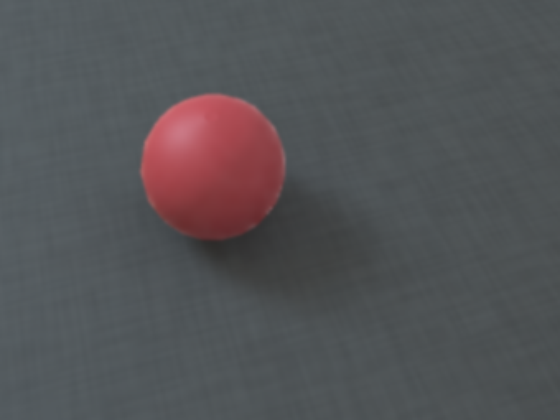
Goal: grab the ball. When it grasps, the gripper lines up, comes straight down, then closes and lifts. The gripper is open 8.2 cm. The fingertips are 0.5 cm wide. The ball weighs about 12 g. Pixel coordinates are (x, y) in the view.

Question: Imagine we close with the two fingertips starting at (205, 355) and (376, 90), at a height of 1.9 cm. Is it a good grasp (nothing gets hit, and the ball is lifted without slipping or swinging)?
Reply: No
